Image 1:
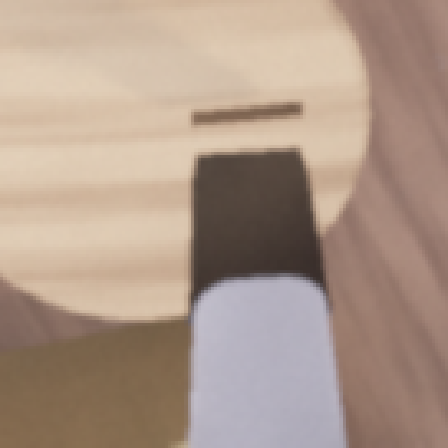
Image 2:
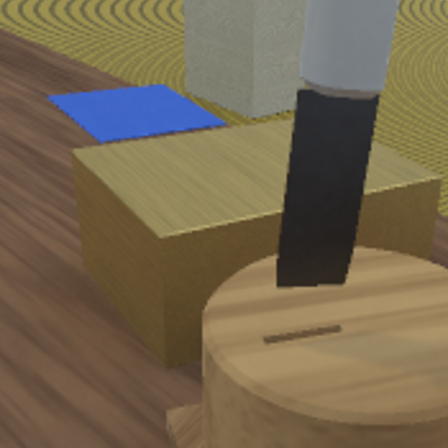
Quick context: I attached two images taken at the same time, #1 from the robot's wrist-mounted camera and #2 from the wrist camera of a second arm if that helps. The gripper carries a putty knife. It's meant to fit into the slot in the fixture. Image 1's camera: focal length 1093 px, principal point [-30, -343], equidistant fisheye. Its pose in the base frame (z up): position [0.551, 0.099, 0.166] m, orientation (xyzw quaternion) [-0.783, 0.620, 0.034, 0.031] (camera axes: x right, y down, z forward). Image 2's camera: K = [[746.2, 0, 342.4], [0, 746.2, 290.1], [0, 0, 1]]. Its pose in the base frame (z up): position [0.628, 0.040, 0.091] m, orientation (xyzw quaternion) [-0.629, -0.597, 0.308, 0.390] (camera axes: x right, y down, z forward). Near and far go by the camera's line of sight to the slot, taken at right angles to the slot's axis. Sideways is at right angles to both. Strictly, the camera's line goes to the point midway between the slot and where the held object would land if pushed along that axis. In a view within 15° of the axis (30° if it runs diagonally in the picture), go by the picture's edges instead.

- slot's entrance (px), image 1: [247, 114]
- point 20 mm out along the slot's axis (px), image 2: [308, 258]
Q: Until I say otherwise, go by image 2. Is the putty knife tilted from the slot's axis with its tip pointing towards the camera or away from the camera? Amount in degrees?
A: towards, 5°
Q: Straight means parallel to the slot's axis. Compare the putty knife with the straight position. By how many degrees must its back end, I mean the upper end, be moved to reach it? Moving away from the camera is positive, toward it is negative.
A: -5°
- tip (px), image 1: [248, 152]
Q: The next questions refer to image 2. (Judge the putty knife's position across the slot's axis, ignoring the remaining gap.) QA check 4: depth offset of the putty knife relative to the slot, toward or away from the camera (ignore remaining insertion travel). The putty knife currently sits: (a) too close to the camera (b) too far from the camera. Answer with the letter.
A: b
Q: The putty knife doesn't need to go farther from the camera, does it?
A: No, it doesn't.
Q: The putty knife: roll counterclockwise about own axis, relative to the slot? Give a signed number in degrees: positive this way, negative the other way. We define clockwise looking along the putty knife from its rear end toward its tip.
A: 1
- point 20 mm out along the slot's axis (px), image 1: [266, 165]
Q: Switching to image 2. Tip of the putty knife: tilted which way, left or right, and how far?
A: 4° to the left
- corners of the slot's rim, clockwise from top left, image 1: [190, 111], [303, 101], [302, 116], [190, 126]
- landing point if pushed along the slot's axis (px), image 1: [237, 122]
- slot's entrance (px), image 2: [303, 334]
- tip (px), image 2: [311, 285]
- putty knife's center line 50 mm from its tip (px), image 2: [344, 58]
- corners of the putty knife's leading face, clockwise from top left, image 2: [276, 286], [343, 283], [344, 284], [277, 288]
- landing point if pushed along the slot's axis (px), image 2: [308, 330]
